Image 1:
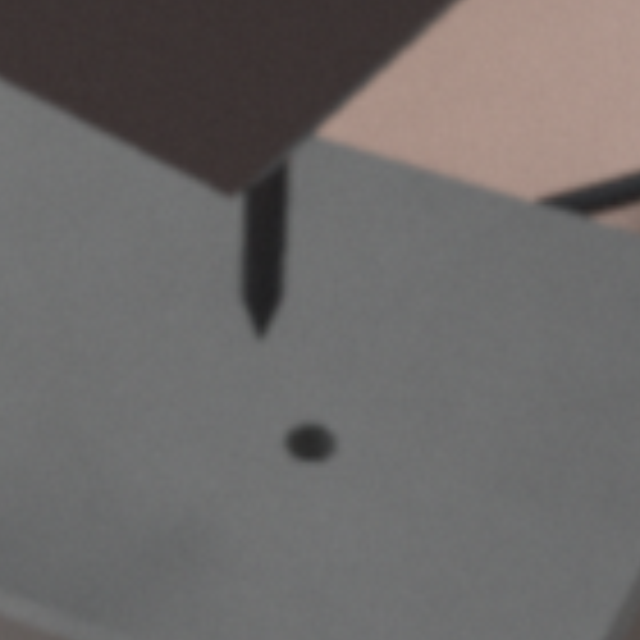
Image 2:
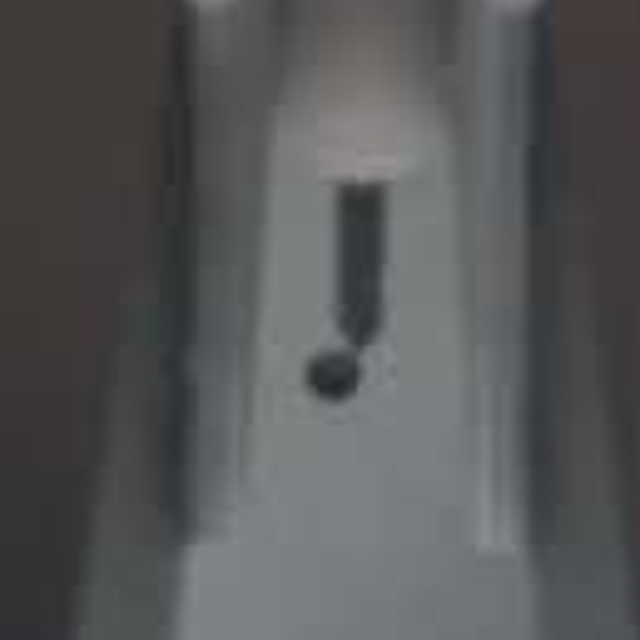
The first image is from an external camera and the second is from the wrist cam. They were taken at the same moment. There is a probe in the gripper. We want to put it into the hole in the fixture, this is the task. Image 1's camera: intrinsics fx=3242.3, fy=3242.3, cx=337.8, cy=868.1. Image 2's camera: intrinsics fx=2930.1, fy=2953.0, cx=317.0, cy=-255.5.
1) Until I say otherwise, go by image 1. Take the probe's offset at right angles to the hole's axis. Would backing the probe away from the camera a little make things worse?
No

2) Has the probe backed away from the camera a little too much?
No

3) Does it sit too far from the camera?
No.

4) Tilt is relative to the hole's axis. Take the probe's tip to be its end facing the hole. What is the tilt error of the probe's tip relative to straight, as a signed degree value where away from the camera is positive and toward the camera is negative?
+5°

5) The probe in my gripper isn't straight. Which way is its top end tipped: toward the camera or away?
Toward the camera.

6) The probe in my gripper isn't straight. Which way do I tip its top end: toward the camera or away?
Away from the camera.

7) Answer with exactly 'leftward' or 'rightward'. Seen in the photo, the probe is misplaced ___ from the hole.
leftward

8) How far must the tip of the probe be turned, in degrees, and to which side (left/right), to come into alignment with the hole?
3 degrees, right
